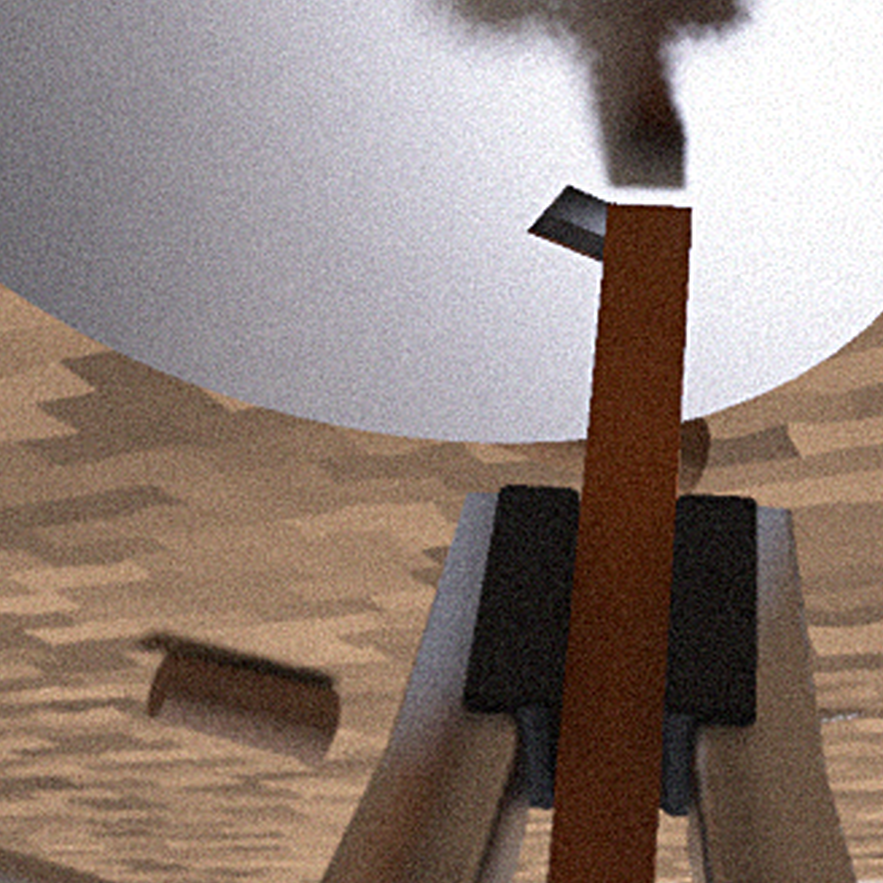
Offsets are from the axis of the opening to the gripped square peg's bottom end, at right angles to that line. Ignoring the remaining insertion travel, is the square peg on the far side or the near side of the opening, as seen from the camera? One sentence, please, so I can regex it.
It is on the near side.

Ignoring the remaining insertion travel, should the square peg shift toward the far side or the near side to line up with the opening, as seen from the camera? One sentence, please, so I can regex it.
It should shift toward the far side.

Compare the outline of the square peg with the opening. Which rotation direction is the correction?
Clockwise

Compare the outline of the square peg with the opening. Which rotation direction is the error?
Counterclockwise

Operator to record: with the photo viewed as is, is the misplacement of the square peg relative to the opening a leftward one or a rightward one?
Rightward

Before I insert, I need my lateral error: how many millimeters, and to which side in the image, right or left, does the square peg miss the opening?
5.8 mm, right

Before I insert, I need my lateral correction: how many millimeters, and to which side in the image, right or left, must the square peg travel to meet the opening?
5.8 mm, left
